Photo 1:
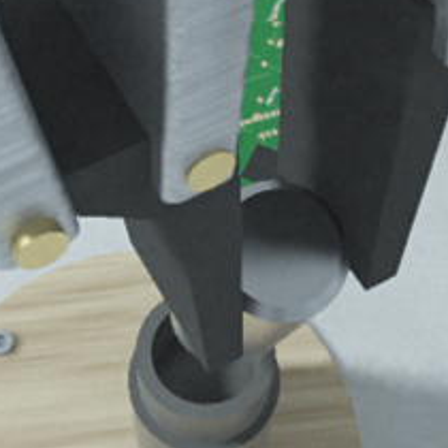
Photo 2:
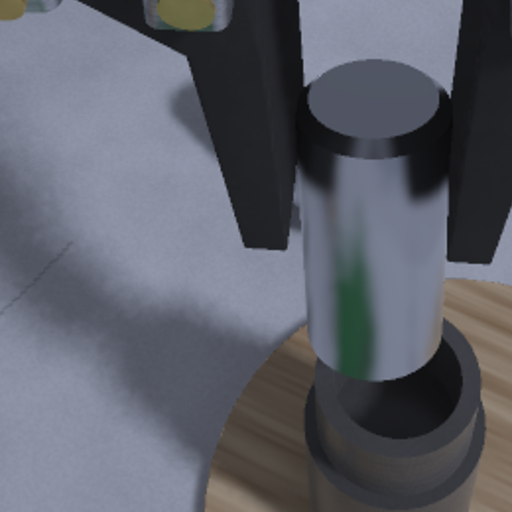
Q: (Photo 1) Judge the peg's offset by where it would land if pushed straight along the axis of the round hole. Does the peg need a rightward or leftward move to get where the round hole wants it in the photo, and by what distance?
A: Leftward, 3 mm

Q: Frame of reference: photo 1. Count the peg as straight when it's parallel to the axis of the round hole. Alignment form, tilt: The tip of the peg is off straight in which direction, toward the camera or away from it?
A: The tip is off straight by 10° away from the camera.

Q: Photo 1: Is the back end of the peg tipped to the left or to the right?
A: right

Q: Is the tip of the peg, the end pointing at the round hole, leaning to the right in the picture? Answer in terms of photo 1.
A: No

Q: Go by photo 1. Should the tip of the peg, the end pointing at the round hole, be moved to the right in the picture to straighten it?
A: Yes

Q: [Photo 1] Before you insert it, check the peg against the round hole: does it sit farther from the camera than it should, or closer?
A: Farther
